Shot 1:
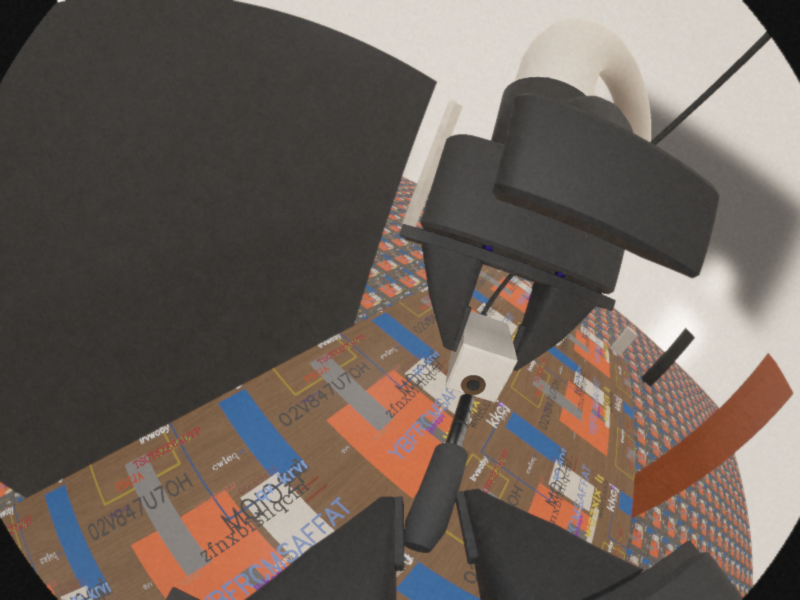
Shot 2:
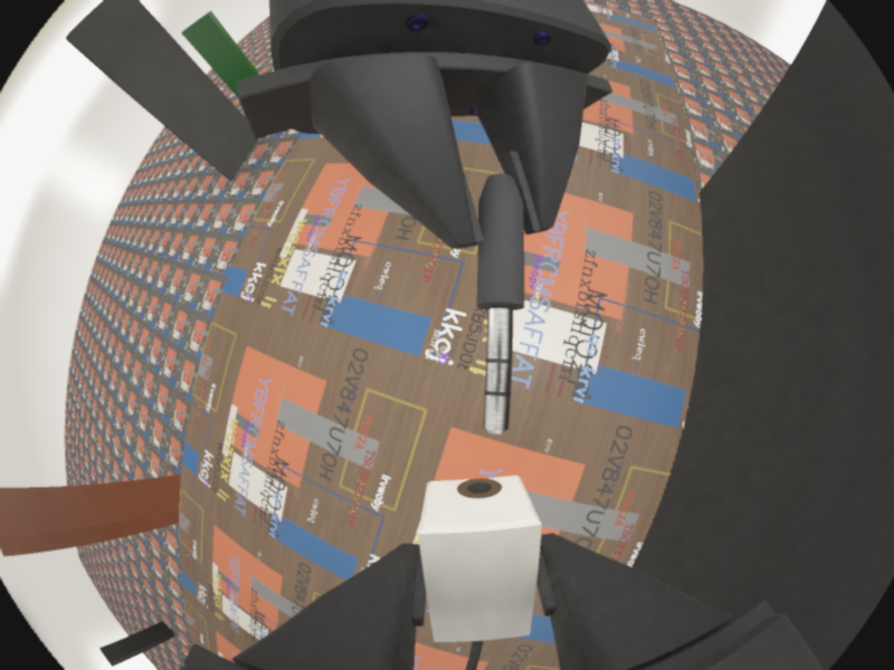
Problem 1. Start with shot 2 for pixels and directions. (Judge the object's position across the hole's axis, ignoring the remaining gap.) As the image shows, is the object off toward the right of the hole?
Yes
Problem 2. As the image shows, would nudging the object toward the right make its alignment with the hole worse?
Yes
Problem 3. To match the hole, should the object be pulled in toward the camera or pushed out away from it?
Pushed out
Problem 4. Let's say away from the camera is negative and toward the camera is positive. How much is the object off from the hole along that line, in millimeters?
+4.4 mm
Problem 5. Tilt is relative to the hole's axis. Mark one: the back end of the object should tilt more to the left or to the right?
left
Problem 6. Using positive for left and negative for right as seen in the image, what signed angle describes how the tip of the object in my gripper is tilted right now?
5°
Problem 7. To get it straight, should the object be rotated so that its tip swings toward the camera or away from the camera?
Away from the camera
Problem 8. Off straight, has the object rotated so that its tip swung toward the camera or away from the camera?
Toward the camera
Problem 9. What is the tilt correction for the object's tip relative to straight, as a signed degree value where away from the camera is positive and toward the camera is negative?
+6°
